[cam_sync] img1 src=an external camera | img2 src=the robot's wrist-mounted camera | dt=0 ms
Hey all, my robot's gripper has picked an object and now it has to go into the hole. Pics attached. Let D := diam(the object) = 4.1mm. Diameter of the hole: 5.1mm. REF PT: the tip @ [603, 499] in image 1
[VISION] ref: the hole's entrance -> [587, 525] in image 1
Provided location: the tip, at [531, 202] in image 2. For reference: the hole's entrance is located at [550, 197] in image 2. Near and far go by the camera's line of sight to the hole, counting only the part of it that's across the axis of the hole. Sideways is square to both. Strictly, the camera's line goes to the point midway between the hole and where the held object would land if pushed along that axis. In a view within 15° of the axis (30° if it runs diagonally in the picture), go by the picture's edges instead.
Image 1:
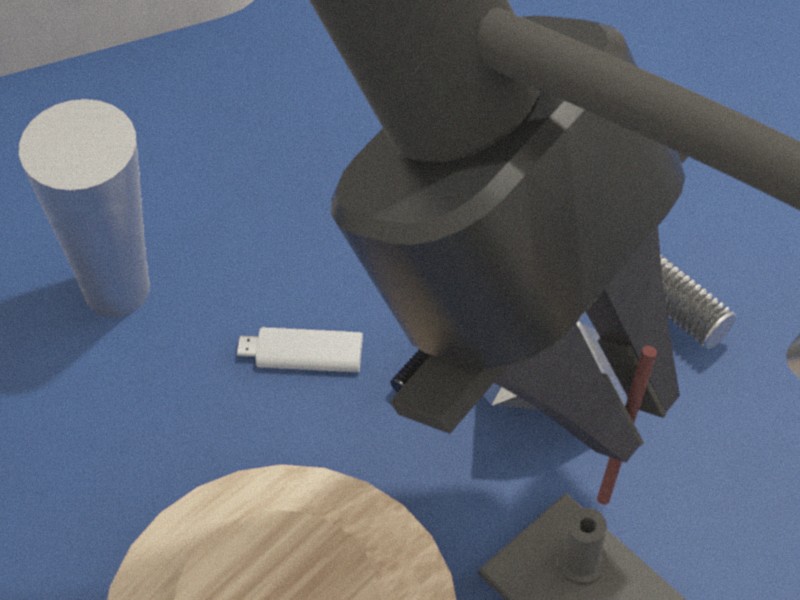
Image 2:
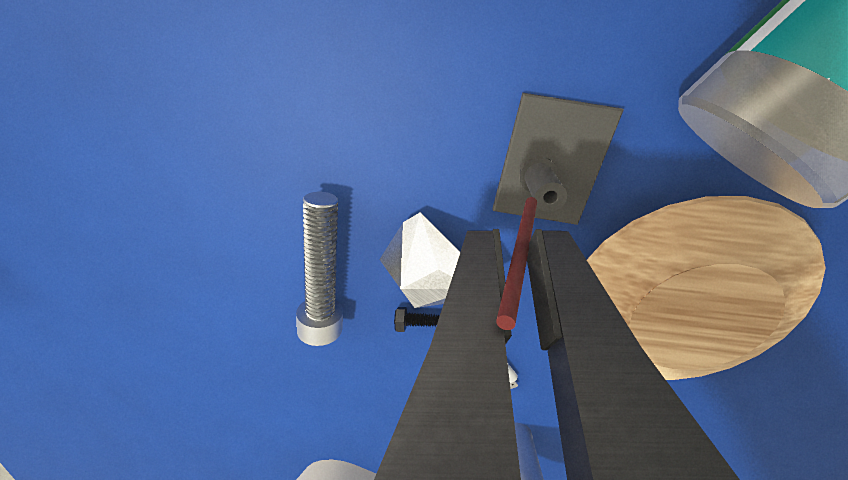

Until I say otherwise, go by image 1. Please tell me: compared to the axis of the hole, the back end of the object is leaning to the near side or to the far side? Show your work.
Tip at [603, 499]
50 mm back along its center line: [638, 386]
If it were straight, that would be at [616, 415]
The difference has a component of 34.5 px to the far side
At about 3.01 px/mm, that's 34.5 / 3.01 = 11.5 mm
Its back end leans asin(11.5 / 50) = 13° that way, so its tip points to the near side
Final answer: Far side
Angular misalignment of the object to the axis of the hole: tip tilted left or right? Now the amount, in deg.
Left, 5°
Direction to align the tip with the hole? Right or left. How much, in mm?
Left, 3.5 mm
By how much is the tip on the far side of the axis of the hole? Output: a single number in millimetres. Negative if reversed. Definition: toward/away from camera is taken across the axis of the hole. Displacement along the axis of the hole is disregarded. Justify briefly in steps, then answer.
Image 1: tip at [603, 499], hole at [587, 525]
Image 2: tip at [531, 202], hole at [550, 197]
Let g be the gap along the axis, d the offset away from image 1's camera, and s the offset to the right in image 1
s ≈ 3.5 mm
In image 1 it looks 8.4 mm out along the axis: 0.46 g + 0.89 d - 0.01 s = 8.4
In image 2 it looks -6.5 mm across the axis (right is positive): -0.99 d + 0.12 s = -6.5
Solving: g = 4.8 mm, d = 7.0 mm
Final answer: 7.0
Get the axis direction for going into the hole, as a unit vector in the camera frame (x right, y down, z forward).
[0.02, 0.57, 0.82]
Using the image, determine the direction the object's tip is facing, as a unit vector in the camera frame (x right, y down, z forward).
[-0.12, 0.72, 0.68]
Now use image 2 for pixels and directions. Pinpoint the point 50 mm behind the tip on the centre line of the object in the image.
[514, 283]
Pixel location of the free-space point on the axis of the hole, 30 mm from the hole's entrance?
[572, 237]
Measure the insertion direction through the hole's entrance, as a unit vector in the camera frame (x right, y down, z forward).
[0.09, -0.49, 0.87]
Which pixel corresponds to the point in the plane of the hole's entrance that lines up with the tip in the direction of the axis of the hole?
[529, 197]
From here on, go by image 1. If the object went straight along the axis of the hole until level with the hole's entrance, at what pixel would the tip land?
[602, 506]
